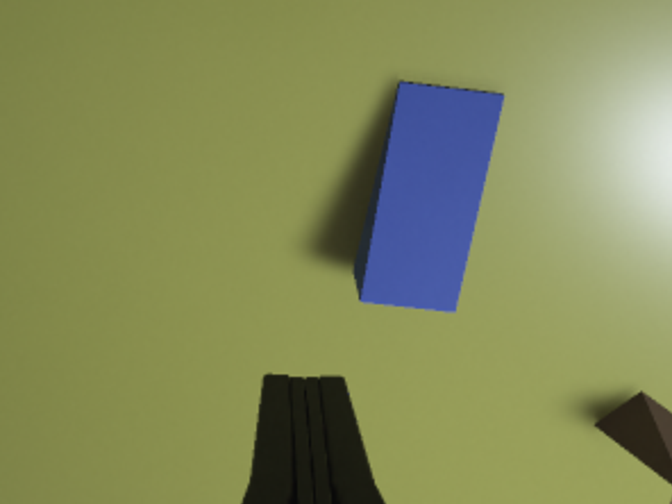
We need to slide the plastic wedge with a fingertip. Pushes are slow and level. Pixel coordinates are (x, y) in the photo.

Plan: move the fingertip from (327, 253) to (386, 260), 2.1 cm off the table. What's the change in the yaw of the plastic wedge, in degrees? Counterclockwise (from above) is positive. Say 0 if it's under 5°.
14
